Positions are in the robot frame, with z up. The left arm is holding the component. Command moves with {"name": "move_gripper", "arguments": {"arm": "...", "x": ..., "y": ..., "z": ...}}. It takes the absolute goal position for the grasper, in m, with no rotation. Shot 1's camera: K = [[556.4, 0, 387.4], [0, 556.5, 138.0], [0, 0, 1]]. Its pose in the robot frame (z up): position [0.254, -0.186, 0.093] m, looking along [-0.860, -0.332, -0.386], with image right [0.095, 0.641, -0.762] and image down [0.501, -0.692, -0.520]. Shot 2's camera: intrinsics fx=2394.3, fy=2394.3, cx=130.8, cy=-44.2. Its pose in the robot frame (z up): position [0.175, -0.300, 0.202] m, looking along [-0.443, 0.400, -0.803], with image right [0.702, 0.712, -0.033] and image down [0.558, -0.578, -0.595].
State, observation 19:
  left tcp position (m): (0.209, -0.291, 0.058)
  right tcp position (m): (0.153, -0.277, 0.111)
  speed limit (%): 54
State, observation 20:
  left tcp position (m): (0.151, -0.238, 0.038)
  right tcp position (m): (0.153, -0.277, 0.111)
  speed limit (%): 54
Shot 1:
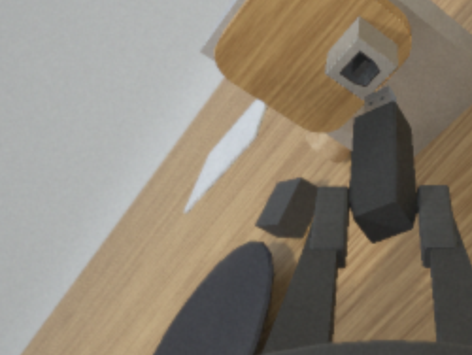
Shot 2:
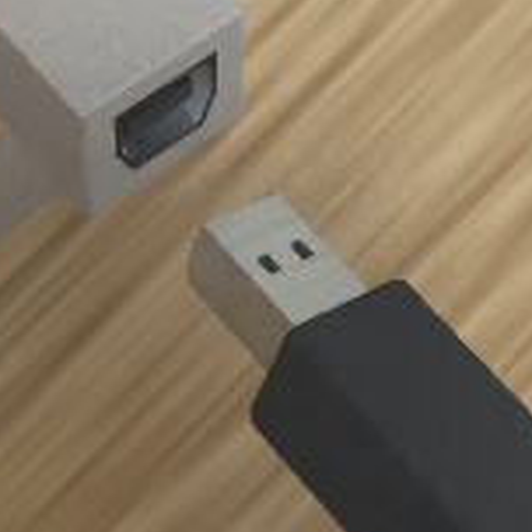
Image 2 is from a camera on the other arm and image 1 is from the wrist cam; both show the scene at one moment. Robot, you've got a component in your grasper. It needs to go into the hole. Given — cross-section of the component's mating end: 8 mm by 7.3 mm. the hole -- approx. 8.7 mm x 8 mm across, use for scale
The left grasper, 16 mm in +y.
{"name": "move_gripper", "arguments": {"arm": "left", "x": 0.151, "y": -0.222, "z": 0.038}}
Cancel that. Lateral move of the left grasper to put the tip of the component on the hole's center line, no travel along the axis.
{"name": "move_gripper", "arguments": {"arm": "left", "x": 0.151, "y": -0.238, "z": 0.046}}
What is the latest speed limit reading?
54%
